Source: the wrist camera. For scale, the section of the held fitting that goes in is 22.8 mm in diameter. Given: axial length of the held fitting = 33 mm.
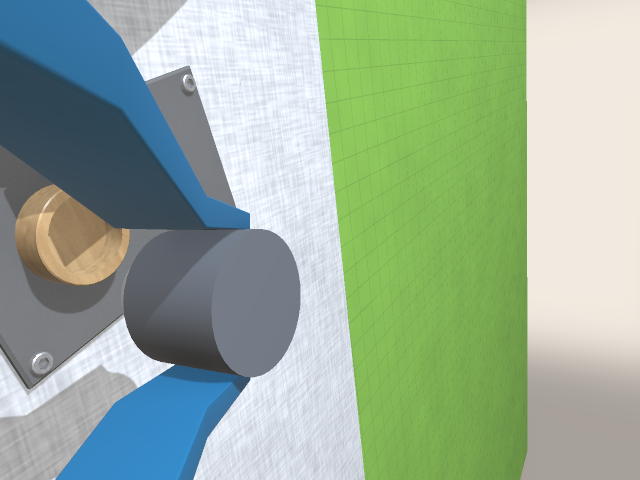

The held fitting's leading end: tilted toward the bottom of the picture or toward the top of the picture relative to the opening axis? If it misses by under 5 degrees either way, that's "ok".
ok

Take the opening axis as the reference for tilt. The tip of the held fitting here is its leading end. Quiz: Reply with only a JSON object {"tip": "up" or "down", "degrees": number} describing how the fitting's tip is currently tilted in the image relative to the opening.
{"tip": "down", "degrees": 2.5}

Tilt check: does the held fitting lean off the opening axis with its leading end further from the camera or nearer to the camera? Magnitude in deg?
Nearer, 0.4 degrees

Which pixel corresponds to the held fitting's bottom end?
(156, 293)

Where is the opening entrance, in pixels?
(87, 234)

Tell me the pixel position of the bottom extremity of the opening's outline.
(81, 275)

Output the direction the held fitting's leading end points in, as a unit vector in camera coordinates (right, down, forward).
[-0.87, 0.00, 0.50]

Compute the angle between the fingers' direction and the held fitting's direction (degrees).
67.1 degrees

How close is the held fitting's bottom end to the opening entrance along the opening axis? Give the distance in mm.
30.0 mm

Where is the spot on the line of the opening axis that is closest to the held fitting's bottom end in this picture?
(160, 239)

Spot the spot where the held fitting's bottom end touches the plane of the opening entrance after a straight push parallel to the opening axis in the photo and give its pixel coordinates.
(83, 283)

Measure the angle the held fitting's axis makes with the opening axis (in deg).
2.5 degrees
